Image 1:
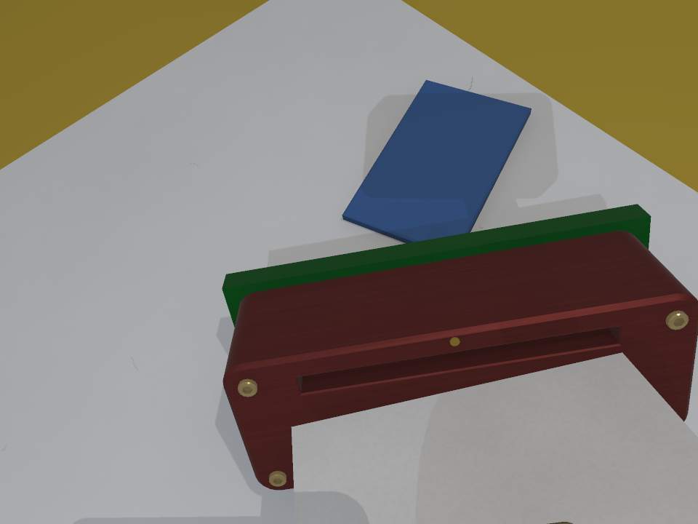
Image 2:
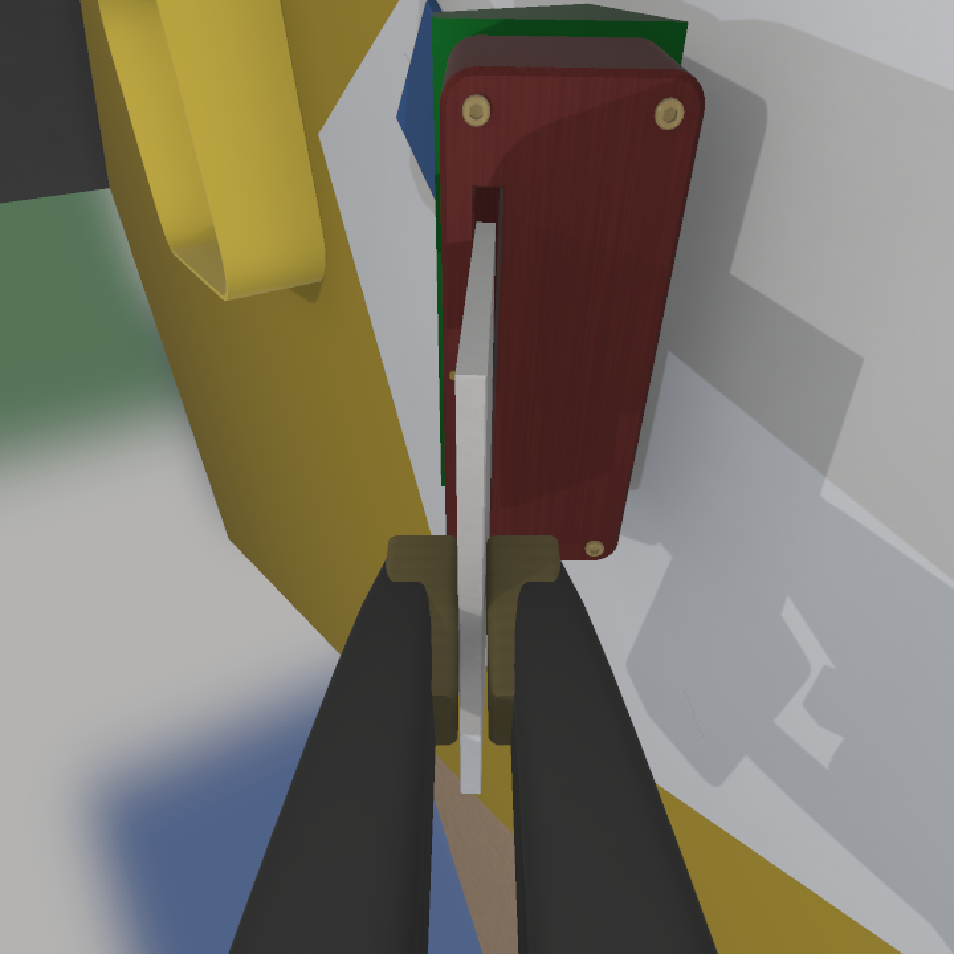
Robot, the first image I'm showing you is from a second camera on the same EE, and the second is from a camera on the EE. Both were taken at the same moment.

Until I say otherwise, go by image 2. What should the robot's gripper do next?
Tilt the held slat's back end 5° away from the viewer, pivoting on its leading end. Move the held slat 1.7 mm toward the viewer. Then guide it straight in.
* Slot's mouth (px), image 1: (456, 361)
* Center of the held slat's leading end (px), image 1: (457, 394)
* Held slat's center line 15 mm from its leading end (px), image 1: (480, 449)
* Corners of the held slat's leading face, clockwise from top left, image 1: (291, 426), (621, 351), (621, 363), (294, 437)
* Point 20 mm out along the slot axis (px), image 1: (477, 430)
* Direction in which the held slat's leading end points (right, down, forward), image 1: [-0.10, -0.44, 0.89]
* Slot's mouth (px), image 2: (484, 375)
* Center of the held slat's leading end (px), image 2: (483, 413)
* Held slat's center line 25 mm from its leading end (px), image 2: (478, 497)
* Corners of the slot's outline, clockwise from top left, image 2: (474, 188), (503, 188), (491, 510), (469, 509)
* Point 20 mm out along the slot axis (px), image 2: (484, 439)
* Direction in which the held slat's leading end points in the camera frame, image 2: [0.04, -0.56, 0.83]
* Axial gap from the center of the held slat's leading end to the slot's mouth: 10.0 mm
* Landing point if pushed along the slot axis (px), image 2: (483, 383)
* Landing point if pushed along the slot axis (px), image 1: (448, 362)
